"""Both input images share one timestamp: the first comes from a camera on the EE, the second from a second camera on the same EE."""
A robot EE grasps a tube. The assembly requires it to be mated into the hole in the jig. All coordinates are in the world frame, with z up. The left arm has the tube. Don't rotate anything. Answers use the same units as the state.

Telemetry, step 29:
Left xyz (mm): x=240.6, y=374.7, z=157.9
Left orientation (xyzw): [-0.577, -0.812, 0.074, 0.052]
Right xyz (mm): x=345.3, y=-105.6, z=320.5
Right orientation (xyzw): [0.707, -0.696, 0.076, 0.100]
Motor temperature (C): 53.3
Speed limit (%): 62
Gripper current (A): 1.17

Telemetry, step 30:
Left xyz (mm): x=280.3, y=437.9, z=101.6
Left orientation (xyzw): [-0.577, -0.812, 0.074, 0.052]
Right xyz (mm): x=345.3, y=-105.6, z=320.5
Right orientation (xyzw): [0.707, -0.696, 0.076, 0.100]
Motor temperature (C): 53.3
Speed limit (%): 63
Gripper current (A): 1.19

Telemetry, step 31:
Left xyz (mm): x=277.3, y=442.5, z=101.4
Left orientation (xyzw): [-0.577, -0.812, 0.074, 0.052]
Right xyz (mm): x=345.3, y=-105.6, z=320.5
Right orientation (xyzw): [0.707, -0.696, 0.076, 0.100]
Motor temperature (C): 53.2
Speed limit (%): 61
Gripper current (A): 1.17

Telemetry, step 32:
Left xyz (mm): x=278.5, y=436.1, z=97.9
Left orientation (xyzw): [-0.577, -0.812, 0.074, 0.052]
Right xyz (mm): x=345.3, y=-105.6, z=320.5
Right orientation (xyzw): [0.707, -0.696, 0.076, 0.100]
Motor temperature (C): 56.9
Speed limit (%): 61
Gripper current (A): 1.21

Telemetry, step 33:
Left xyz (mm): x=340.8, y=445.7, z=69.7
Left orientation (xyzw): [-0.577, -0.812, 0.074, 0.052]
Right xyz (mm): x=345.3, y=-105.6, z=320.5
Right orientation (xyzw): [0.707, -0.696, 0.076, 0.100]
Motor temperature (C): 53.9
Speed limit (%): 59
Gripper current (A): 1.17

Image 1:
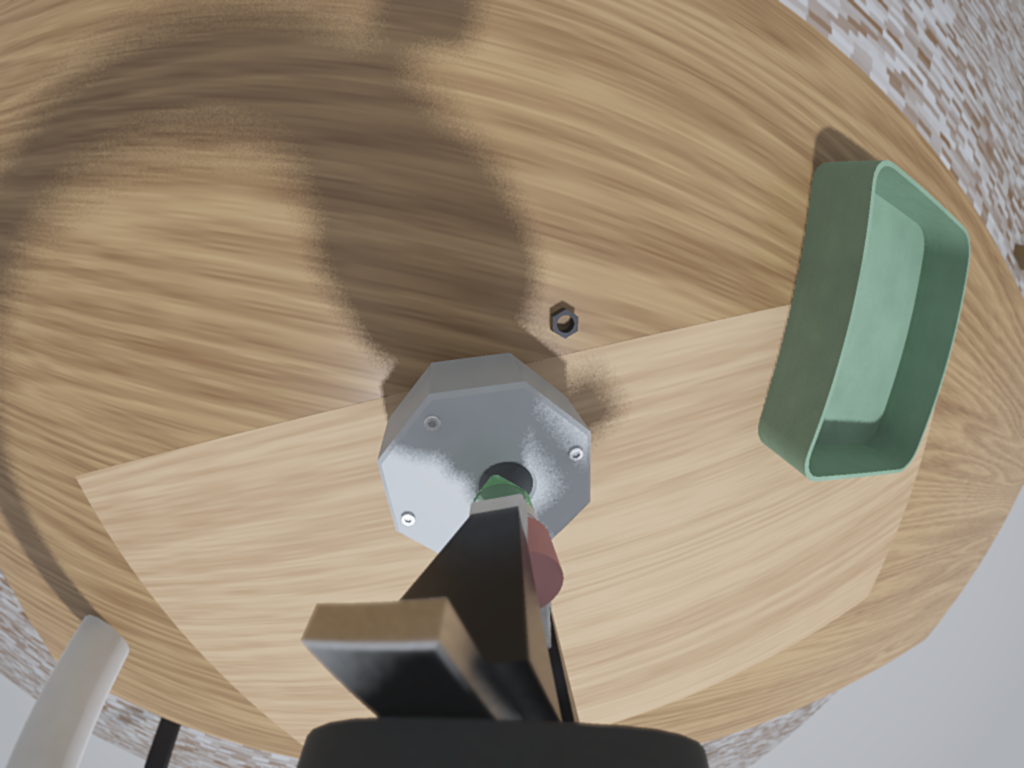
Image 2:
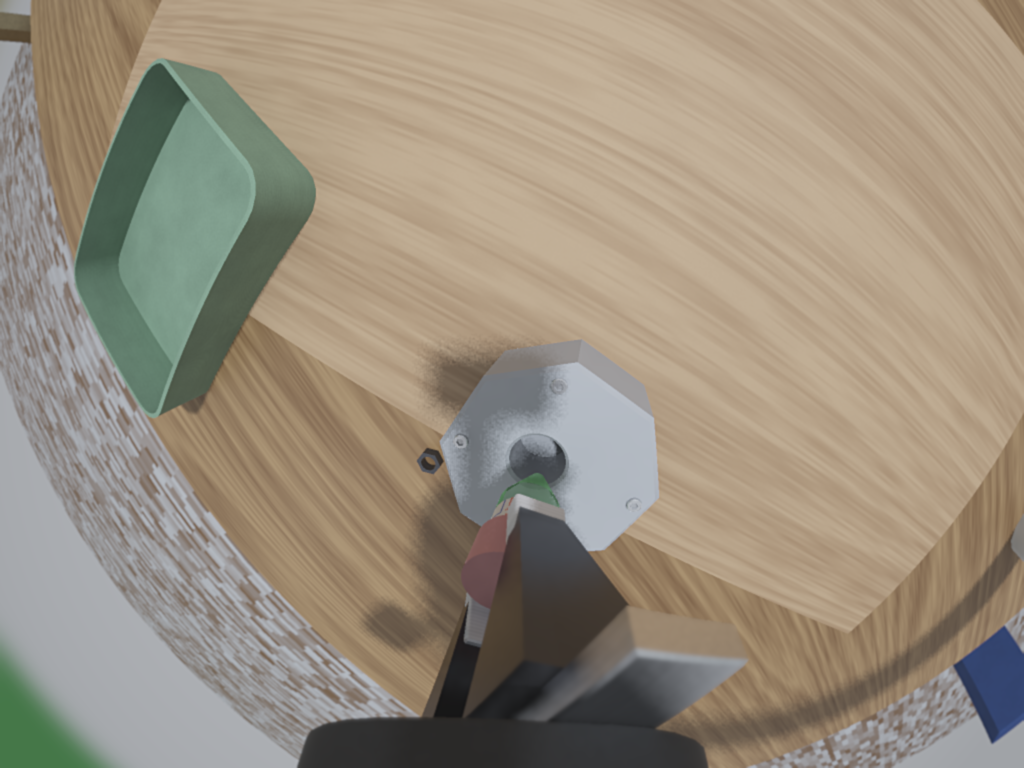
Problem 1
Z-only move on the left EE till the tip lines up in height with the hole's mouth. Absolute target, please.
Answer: x=340.8, y=445.7, z=68.3
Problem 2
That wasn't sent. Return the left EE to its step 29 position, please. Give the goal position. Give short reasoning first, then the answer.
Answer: Now at x=340.8, y=445.7, z=69.7
Move by x=-100.2, y=-71.0, z=88.2
x: 340.8 - 100.2 = 240.6
y: 445.7 - 71.0 = 374.7
z: 69.7 + 88.2 = 157.9
=> x=240.6, y=374.7, z=157.9
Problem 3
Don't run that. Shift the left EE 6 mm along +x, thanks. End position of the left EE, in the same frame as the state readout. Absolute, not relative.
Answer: x=346.8, y=445.7, z=69.7
